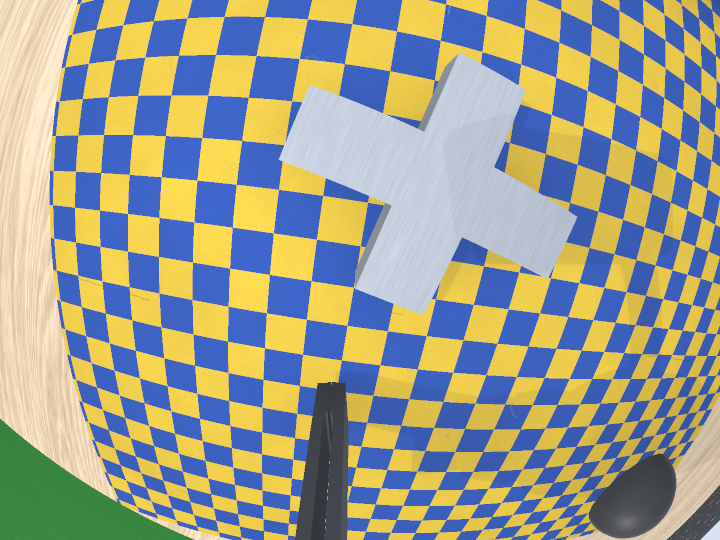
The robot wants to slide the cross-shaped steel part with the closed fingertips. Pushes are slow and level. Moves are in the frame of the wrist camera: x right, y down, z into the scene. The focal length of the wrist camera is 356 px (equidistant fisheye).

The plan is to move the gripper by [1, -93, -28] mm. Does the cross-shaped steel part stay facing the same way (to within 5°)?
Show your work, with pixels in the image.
The push goes from [333, 406] to [328, 102].
In the image, it goes mostly up.
The center of mass is at [437, 183].
The push's line passes left of the center of mass.
Pushing up, left of the center of mass, turns it clockwise.
Answer: No
